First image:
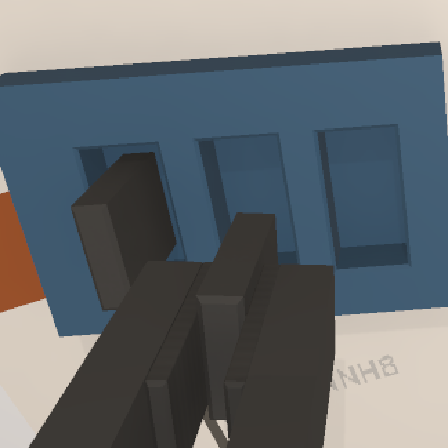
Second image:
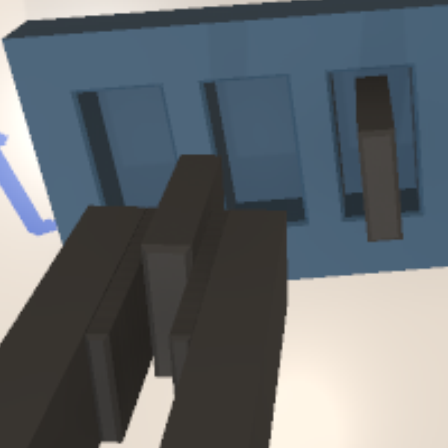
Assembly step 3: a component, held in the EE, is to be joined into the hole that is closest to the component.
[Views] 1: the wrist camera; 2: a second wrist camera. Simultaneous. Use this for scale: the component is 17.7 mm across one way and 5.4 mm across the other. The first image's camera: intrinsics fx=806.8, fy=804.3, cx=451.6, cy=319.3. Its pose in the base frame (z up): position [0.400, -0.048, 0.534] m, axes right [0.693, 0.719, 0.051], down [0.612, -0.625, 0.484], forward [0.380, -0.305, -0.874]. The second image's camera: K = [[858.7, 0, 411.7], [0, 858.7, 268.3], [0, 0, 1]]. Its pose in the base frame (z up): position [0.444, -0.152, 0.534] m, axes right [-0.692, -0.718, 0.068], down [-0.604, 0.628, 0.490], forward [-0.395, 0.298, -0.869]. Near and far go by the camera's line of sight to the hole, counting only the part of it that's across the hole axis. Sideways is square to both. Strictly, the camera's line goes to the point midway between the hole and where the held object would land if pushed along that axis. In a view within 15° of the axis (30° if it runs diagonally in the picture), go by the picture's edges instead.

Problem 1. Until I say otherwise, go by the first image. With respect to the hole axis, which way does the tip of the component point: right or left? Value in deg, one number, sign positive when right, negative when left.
0
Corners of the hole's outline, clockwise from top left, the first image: (197, 142), (275, 136), (298, 273), (227, 279)
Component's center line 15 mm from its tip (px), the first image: (242, 314)
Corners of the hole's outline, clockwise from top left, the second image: (203, 84), (285, 77), (305, 222), (229, 228)
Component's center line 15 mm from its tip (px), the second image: (188, 264)
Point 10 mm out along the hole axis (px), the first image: (239, 233)
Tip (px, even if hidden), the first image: (260, 266)
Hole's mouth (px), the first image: (250, 210)
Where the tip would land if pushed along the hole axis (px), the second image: (224, 153)
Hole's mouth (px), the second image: (256, 156)
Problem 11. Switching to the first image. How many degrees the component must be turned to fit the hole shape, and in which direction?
7° counterclockwise
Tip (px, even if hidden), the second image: (205, 212)
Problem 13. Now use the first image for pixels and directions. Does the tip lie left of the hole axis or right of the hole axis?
Right
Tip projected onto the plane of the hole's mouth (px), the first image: (280, 213)
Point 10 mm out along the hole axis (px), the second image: (250, 181)
